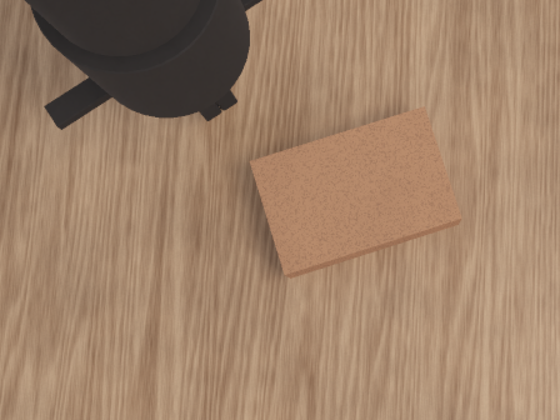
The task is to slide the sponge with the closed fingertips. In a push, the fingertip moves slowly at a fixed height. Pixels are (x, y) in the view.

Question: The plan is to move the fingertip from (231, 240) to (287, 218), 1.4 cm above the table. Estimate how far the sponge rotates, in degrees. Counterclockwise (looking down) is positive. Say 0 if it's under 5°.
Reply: 0
